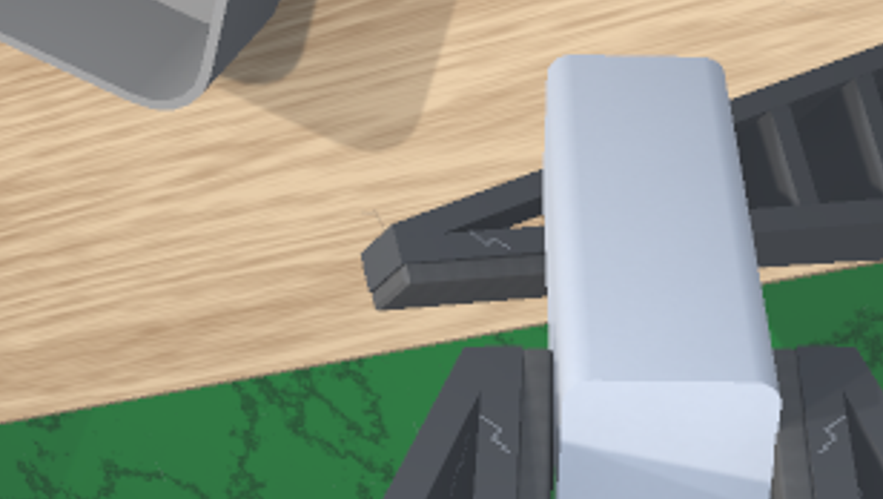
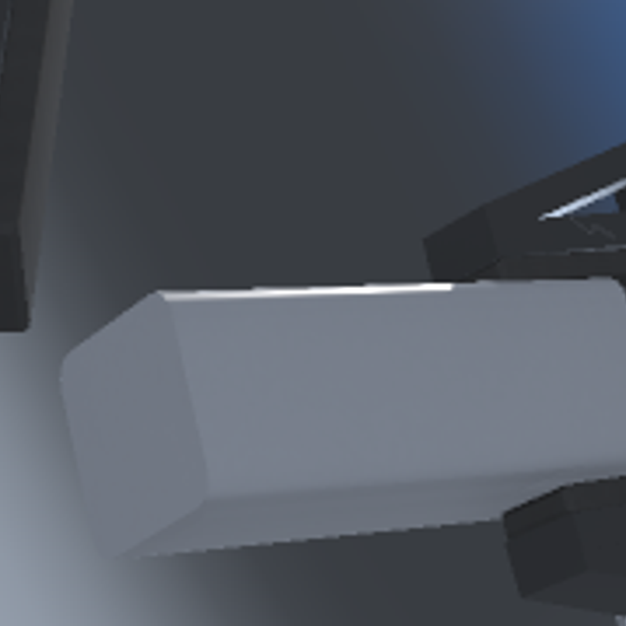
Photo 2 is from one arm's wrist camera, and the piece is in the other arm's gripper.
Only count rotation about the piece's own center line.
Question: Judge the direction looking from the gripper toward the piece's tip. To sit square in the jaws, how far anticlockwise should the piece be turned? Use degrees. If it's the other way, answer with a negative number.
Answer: 3

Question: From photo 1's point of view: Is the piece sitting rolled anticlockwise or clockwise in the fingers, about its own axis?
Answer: Clockwise

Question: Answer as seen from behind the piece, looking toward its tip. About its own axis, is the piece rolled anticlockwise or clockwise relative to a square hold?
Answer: Clockwise

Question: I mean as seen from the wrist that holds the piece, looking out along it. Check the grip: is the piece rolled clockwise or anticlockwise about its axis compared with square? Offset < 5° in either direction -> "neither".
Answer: neither
